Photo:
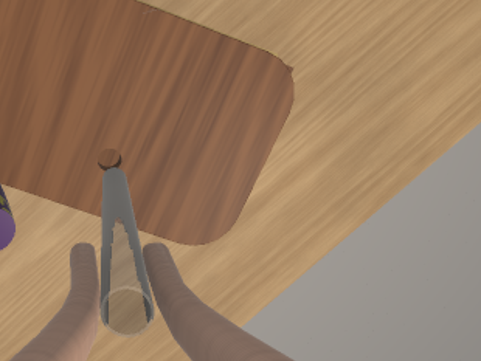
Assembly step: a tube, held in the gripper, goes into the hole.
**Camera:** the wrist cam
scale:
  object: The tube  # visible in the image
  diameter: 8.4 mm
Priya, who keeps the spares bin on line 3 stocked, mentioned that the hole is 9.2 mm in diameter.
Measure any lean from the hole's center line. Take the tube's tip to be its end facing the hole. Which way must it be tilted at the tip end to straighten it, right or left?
left
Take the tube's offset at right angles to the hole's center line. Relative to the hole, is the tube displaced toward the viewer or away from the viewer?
Away from the viewer
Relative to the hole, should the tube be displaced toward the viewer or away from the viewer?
Toward the viewer
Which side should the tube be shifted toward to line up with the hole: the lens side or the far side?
the lens side
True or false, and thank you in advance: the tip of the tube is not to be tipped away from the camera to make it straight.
True
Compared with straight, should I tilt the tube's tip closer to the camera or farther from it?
Closer to the camera.
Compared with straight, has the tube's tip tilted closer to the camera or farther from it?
Farther from the camera.
